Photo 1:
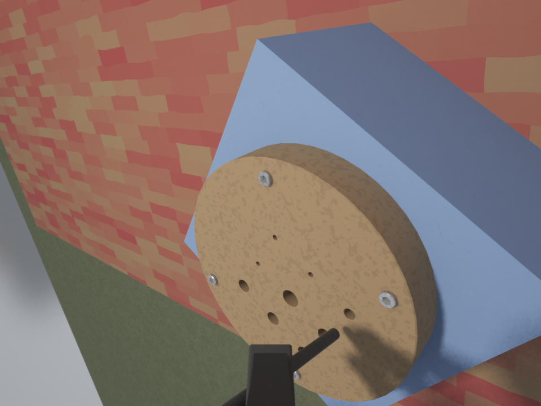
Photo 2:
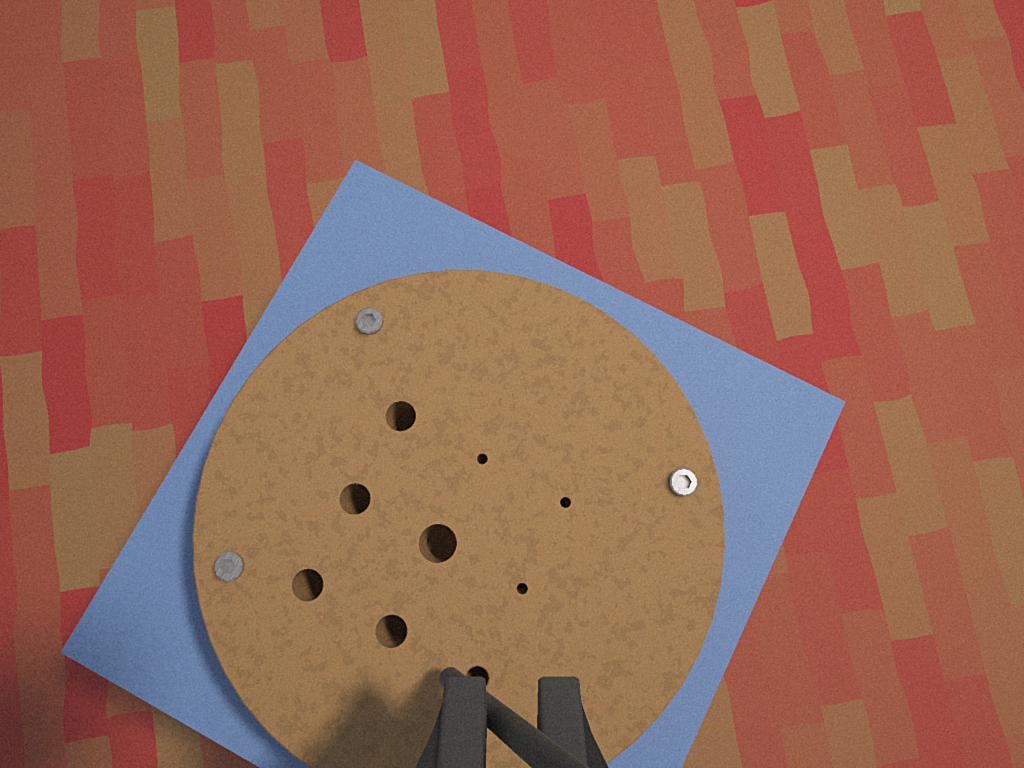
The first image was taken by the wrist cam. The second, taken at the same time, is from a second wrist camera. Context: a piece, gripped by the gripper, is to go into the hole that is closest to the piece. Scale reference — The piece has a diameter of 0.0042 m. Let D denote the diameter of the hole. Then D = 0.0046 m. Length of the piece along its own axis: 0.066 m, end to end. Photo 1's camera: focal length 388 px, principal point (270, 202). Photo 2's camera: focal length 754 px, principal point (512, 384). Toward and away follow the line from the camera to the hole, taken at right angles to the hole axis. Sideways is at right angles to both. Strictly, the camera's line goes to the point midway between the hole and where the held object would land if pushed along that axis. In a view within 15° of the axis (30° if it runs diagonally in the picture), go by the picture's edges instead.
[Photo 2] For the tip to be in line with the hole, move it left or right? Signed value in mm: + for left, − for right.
-4.8

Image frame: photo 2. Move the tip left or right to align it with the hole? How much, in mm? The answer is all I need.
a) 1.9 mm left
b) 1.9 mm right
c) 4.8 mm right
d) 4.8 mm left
c

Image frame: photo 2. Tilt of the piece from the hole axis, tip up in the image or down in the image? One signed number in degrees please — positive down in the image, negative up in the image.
0.2

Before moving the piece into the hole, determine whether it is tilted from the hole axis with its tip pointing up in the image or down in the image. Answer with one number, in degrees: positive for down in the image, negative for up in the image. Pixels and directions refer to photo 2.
0.2

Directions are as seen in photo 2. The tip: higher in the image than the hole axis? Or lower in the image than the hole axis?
higher

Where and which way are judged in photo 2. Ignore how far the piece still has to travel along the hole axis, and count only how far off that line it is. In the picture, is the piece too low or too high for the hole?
It's too high in the picture.

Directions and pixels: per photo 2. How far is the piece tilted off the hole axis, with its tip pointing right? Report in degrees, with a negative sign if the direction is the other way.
-18.2

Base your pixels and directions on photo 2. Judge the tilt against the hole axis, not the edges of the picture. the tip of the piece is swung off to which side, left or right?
left
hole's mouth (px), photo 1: (349, 314)
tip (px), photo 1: (334, 333)
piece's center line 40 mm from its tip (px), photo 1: (263, 385)
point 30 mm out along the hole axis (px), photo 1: (299, 370)
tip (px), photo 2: (449, 678)
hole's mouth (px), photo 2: (477, 678)
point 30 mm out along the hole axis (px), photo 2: (468, 717)
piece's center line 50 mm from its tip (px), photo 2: (541, 753)
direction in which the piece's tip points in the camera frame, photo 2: [-0.31, 0.17, 0.93]
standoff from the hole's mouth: 7.0 mm
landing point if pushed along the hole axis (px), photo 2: (452, 671)
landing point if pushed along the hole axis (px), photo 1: (344, 322)
